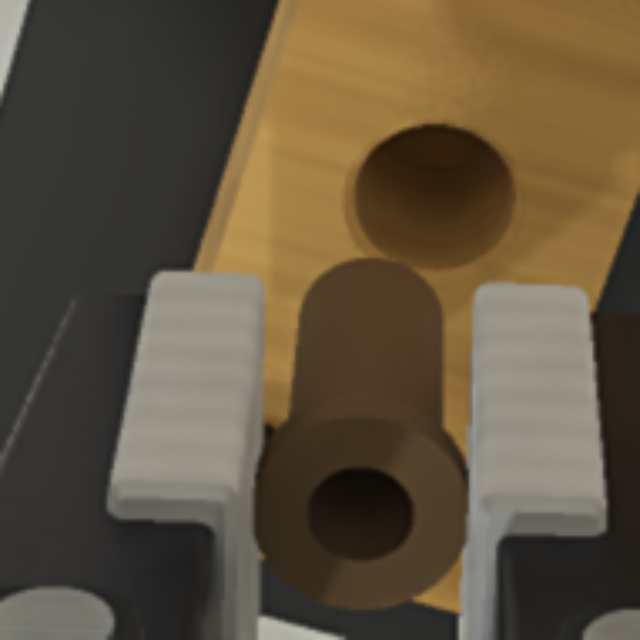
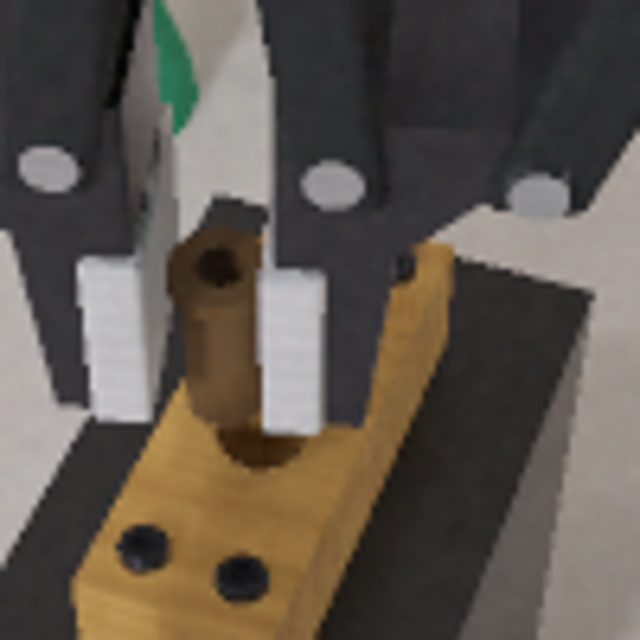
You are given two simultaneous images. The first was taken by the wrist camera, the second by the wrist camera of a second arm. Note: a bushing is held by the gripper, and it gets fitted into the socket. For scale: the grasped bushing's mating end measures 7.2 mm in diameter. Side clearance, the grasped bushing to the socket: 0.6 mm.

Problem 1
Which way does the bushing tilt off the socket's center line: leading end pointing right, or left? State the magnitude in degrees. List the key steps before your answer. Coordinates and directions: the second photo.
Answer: Leading end at [225, 398]
10 mm back along its center line: [223, 326]
If it were straight, that would be at [223, 326]
The difference has a component of 0.0 px left
At about 11.09 px/mm, that's 0.0 / 11.09 = 0.0 mm
Its back end leans asin(0.0 / 10) = 0° that way
=> 0 degrees

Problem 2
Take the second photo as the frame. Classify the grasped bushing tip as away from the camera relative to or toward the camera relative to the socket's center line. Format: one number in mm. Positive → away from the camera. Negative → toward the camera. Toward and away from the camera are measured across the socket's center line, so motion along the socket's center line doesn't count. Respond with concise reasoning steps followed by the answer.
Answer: The second photo: leading end at [225, 398], socket at [260, 432]
The first photo: leading end at [371, 323], socket at [434, 202]
Let g be the gap along the axis, d the offset away from the second photo's camera, and s the offset to the right in the second photo
s ≈ -3.3 mm
In the second photo it looks 3.3 mm out along the axis: 0.64 g + 0.77 d + 0.01 s = 3.3
In the first photo it looks 6.0 mm out along the axis: 0.44 g - 0.89 d - 0.1 s = 6.0
Solving: g = 8.1 mm, d = -2.4 mm
=> -2.4
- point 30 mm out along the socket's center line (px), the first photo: [429, 514]
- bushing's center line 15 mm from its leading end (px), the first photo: [362, 483]
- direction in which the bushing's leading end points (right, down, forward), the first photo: [0.02, -0.33, 0.94]
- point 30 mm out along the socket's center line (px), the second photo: [257, 210]
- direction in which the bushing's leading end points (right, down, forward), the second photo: [0.03, 0.63, 0.77]
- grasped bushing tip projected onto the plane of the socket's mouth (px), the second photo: [227, 452]
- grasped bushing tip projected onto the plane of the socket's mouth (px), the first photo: [375, 249]
